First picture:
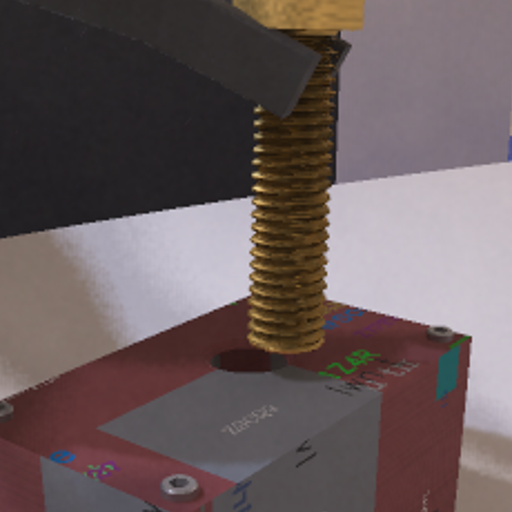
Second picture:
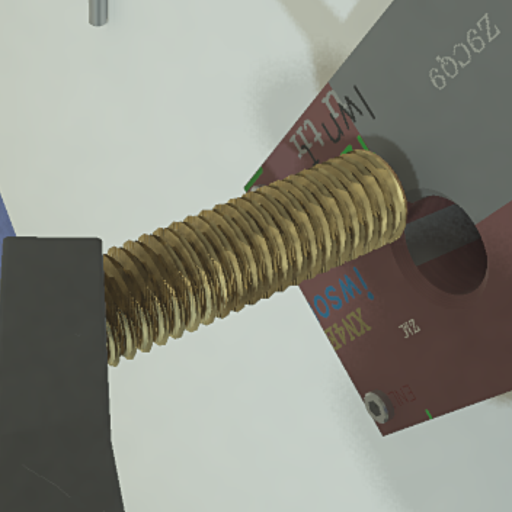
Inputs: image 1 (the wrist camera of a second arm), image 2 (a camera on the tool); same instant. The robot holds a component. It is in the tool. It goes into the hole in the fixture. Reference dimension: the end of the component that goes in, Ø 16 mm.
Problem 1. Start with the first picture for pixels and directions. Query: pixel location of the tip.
(285, 341)
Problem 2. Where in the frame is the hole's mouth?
(248, 354)
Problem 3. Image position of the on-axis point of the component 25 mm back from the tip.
(290, 222)
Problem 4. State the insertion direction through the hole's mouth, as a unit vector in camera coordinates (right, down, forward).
[-0.03, 0.92, 0.40]
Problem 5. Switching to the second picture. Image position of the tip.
(373, 195)
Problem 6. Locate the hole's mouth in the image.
(435, 249)
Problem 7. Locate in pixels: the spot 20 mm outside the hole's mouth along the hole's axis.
(332, 293)
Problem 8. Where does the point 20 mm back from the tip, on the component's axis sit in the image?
(266, 241)
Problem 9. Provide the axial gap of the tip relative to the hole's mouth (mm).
6.4
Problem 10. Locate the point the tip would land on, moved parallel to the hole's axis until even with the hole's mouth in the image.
(405, 182)
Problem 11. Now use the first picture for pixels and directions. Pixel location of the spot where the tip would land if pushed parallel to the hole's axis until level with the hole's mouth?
(285, 370)
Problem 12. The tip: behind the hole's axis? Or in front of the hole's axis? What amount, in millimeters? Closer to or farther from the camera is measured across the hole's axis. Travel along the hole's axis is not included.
8.5 mm in front
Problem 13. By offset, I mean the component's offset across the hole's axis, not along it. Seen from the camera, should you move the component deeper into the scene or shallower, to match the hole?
Deeper
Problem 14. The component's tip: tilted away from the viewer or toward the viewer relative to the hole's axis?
toward
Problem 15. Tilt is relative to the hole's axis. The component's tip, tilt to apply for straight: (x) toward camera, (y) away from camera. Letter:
y
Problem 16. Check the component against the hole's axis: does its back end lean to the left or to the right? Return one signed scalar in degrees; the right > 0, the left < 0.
1
